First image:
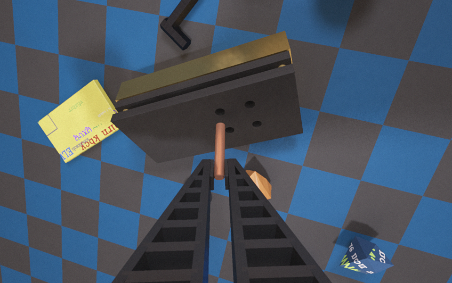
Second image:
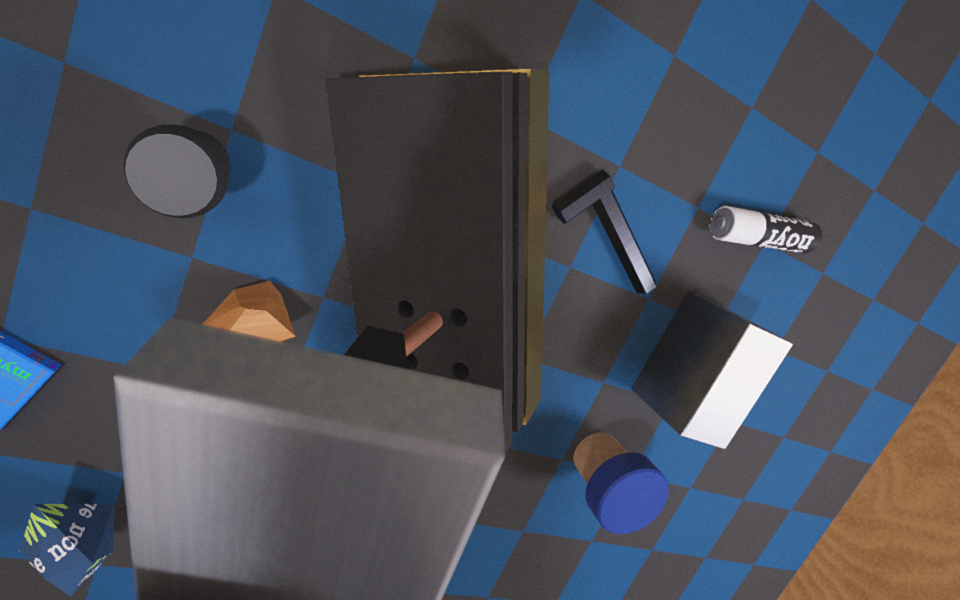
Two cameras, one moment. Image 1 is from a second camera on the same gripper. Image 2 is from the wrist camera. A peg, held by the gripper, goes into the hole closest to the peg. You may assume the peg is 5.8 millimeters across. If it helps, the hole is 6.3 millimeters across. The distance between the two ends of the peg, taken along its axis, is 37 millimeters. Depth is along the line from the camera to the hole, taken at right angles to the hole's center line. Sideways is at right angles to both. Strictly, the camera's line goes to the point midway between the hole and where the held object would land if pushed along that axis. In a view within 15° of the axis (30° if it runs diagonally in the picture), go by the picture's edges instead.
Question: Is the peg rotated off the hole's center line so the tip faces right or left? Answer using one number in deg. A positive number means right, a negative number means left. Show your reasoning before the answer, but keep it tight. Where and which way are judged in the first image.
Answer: Tip at [220, 125]
30 mm back along its center line: [219, 166]
If it were straight, that would be at [220, 167]
The difference has a component of 1.2 px left
At about 1.83 px/mm, that's 1.2 / 1.83 = 0.7 mm
Its back end leans asin(0.7 / 30) = 1° that way, so its tip points right
Answer: 1
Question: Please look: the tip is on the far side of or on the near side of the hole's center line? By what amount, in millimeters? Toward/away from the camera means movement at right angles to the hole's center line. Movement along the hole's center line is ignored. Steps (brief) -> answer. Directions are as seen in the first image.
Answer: The first image: tip at [220, 125], hole at [220, 112]
The second image: tip at [434, 319], hole at [457, 317]
Let g be the gap along the axis, d the offset away from the first image's camera, and s the offset to the right in the first image
s ≈ 0.3 mm
In the first image it looks 8.1 mm out along the axis: 0.73 g + 0.68 d = 8.1
In the second image it looks -4.2 mm across the axis (down is positive): -0.9 d + 0.43 s = -4.2
Solving: g = 6.6 mm, d = 4.8 mm
Answer: Far side, 4.8 mm
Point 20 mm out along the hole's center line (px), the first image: [220, 137]
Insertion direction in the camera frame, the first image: [-0.01, -0.81, 0.59]
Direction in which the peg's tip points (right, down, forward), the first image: [0.01, -0.80, 0.60]
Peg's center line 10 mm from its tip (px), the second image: [418, 332]
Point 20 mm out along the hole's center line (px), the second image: [426, 345]
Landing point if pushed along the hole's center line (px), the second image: [444, 311]
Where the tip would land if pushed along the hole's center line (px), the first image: [220, 117]
